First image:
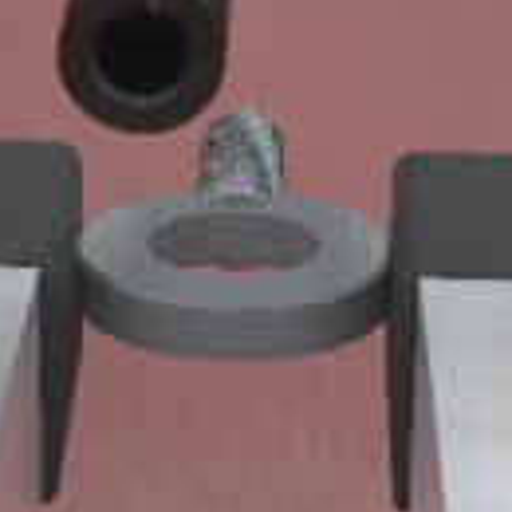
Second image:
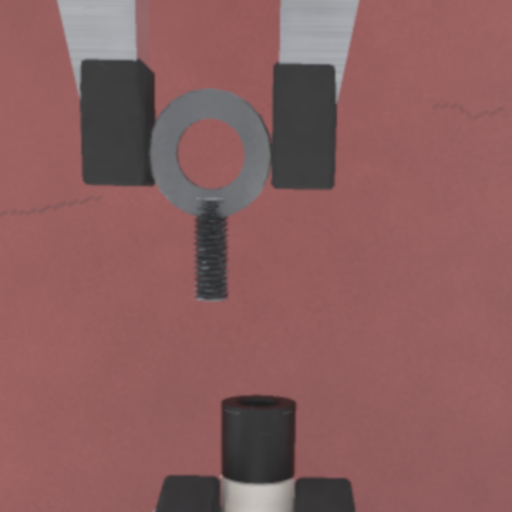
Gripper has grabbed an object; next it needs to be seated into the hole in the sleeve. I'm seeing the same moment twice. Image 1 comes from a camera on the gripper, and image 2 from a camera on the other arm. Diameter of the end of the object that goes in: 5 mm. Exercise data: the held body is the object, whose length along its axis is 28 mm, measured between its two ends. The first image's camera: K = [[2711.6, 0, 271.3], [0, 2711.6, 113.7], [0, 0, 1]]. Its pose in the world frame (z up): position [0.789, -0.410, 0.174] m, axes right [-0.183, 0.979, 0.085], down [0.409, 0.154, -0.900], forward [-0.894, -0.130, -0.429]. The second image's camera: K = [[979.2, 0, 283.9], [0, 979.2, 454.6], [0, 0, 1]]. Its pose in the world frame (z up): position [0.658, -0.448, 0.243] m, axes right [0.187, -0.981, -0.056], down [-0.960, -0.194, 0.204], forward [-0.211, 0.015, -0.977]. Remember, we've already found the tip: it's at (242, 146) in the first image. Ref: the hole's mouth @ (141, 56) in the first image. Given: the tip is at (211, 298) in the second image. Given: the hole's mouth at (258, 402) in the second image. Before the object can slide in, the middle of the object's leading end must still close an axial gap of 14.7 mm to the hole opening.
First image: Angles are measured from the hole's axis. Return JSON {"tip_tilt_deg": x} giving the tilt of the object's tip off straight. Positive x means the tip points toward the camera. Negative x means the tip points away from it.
{"tip_tilt_deg": -4}

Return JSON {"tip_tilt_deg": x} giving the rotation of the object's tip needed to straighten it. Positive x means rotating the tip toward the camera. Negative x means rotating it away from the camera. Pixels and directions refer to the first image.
{"tip_tilt_deg": 4}

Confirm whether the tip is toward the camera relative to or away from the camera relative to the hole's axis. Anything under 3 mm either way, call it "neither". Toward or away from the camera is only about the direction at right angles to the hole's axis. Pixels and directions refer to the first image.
neither

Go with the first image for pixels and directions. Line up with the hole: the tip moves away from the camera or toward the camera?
away
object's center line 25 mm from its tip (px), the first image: (231, 311)
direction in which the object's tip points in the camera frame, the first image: [0.01, -0.32, 0.95]
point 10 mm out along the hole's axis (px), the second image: (259, 332)
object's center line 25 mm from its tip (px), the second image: (210, 110)
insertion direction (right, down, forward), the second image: [-0.02, 0.97, 0.25]
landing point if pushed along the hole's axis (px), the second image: (211, 401)
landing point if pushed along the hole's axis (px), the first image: (248, 54)

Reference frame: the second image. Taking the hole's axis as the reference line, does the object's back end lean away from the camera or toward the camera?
toward

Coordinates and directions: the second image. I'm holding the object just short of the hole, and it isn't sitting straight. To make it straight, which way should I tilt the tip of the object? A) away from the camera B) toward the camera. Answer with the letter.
B
